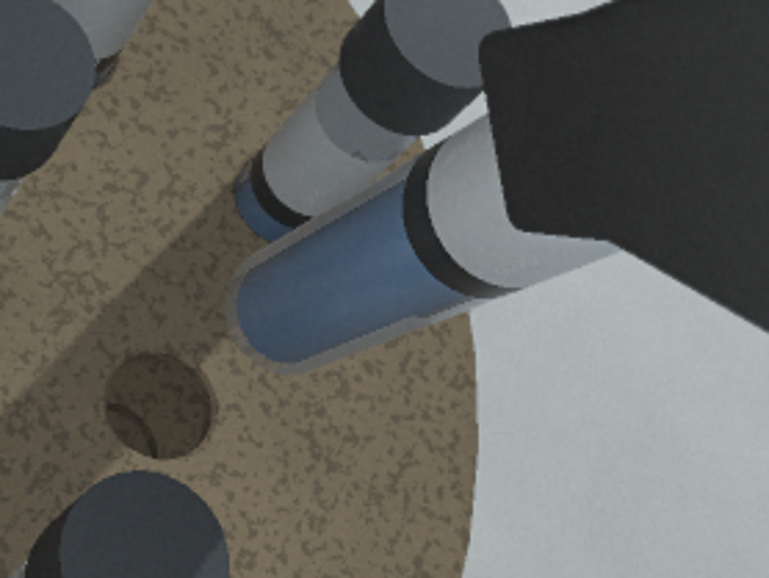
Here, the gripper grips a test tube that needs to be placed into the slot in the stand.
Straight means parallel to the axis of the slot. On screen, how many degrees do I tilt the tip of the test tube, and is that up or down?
10°, down

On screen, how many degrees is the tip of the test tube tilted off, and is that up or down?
10°, up

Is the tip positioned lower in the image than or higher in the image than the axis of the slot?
lower

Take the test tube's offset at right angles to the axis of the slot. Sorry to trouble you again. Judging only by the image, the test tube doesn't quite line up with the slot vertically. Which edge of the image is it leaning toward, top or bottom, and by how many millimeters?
Bottom, 3 mm
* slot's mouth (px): [161, 404]
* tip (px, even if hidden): [282, 312]
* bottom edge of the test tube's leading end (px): [281, 369]
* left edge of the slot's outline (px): [107, 398]
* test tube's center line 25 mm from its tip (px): [369, 269]
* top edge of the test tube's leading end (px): [284, 255]
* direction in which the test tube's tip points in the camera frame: [-0.30, 0.25, 0.92]
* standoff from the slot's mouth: 47 mm
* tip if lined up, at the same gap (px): [285, 288]
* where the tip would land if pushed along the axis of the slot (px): [157, 424]
